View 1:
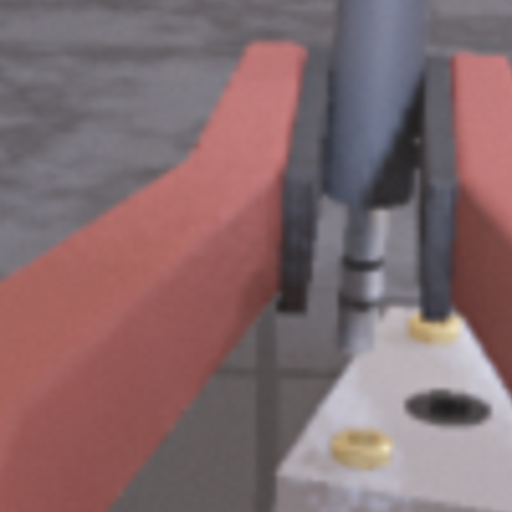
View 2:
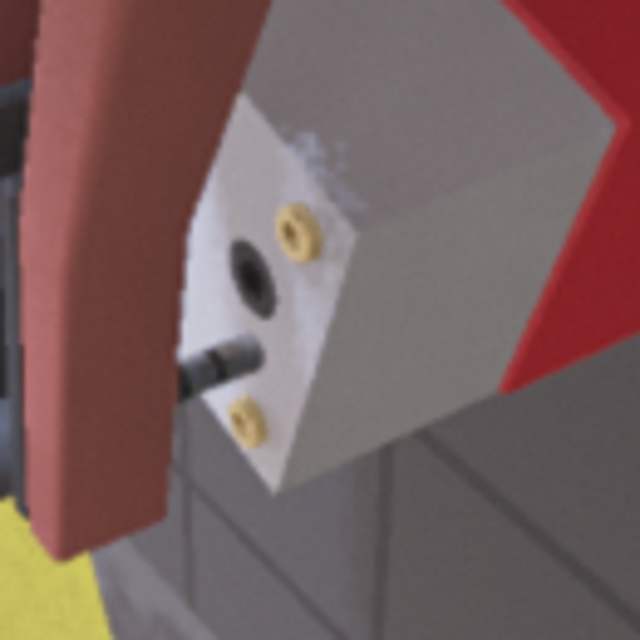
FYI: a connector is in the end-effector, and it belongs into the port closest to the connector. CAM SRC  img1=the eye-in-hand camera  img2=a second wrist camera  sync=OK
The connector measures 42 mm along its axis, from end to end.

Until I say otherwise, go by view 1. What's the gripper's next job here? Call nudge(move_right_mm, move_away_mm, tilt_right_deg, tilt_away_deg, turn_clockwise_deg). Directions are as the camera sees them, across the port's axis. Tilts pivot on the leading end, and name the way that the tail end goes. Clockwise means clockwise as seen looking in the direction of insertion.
nudge(8.2, 0.4, -1, 1, 0)
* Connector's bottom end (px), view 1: [355, 349]
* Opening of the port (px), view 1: [448, 408]
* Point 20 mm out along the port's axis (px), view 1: [462, 185]
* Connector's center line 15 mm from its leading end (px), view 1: [368, 182]
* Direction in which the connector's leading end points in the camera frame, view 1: [-0.07, 0.97, 0.21]
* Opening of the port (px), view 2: [252, 279]
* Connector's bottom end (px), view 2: [258, 349]
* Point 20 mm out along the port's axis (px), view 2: [56, 360]
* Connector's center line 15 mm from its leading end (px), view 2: [104, 410]
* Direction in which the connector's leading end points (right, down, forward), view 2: [0.87, -0.35, 0.35]
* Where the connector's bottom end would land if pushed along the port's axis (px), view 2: [306, 329]
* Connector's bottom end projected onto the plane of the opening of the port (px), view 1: [352, 403]
